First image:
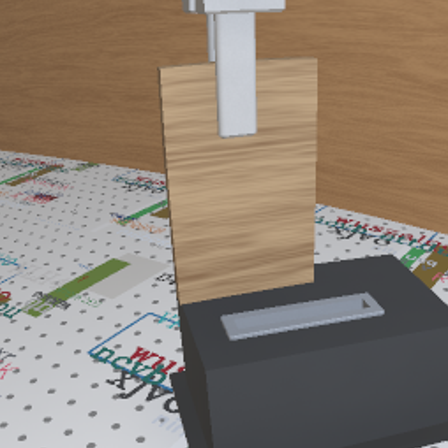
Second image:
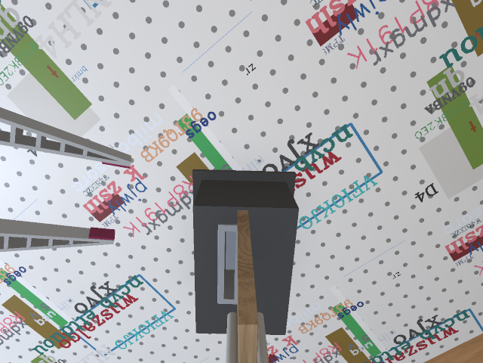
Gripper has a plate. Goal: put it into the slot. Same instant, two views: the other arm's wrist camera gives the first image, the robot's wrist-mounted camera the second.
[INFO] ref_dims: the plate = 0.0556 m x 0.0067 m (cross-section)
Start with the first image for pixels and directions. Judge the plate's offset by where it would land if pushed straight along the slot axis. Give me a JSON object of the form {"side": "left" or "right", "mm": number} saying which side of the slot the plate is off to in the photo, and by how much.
{"side": "left", "mm": 23}

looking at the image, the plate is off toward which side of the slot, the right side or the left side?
the left side

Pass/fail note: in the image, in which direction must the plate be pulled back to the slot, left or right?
Right

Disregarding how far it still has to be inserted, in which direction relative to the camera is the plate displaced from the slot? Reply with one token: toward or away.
away

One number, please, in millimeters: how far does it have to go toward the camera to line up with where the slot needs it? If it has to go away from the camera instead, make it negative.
+2 mm

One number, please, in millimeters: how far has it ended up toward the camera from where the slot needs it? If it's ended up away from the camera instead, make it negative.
-2 mm

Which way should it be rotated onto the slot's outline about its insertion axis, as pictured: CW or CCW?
CW
